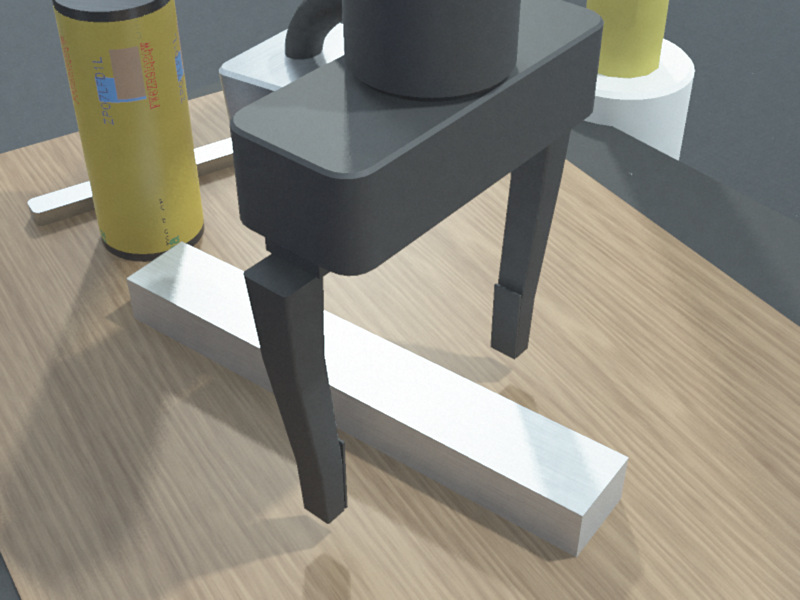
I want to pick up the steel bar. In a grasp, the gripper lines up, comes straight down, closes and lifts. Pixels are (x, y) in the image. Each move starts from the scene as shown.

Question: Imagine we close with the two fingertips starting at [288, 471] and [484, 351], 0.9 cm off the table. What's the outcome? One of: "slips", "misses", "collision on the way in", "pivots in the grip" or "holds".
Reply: pivots in the grip

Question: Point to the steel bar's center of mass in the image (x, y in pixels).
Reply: [355, 380]

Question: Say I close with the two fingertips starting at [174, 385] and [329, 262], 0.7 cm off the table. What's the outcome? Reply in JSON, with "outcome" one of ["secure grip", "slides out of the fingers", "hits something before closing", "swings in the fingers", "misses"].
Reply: {"outcome": "hits something before closing"}
